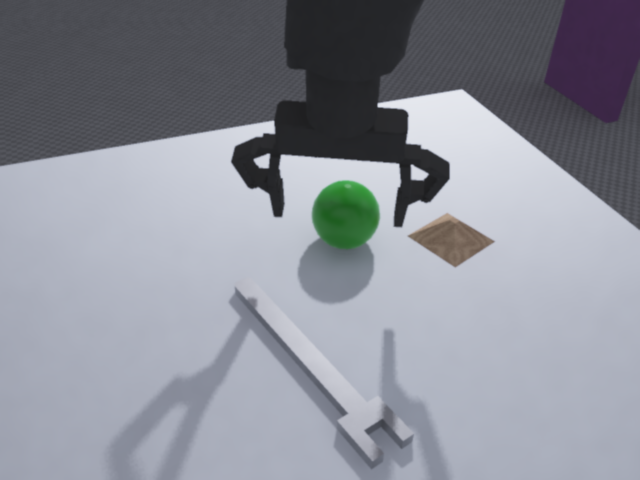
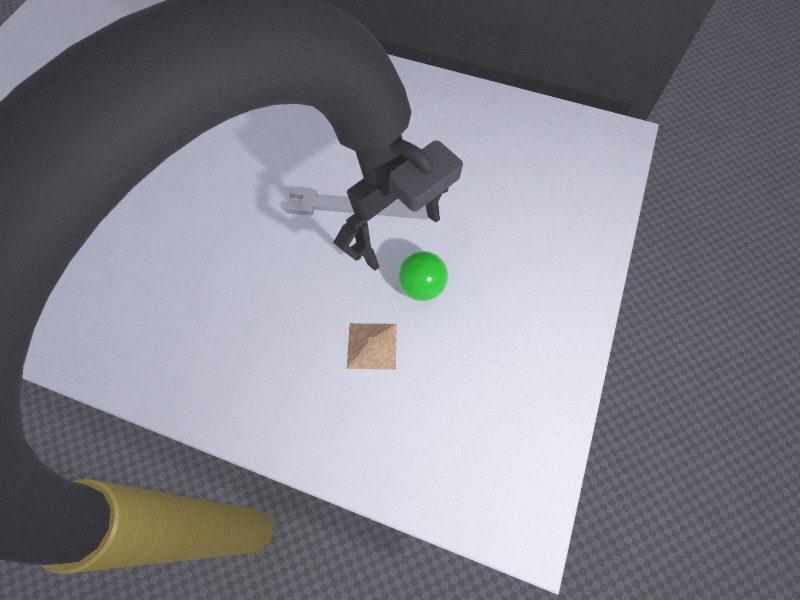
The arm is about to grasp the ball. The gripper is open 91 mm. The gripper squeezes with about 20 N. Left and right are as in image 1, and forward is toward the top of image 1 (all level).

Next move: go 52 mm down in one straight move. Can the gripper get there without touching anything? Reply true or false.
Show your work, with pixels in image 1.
Path of the gripper's tip: [338, 215] to [335, 262]
Height above the table: 59 mm to 7 mm
Nothing is in the way.
Answer: true
